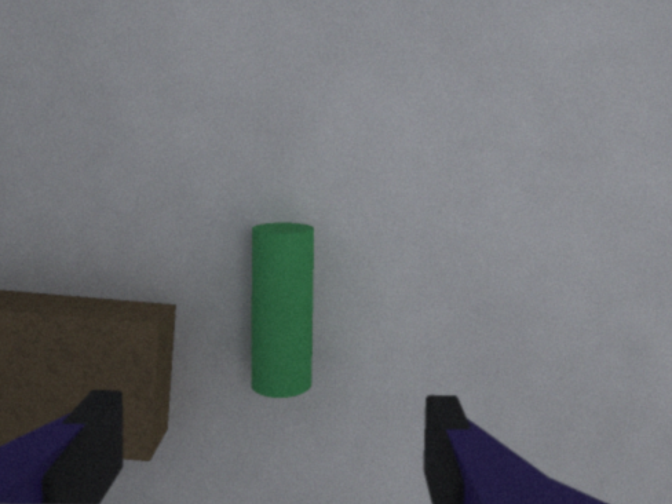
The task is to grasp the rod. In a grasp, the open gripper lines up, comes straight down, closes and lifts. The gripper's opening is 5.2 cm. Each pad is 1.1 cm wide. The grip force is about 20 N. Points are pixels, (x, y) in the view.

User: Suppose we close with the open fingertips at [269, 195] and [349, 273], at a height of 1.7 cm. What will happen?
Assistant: It slips out as the fingers close.
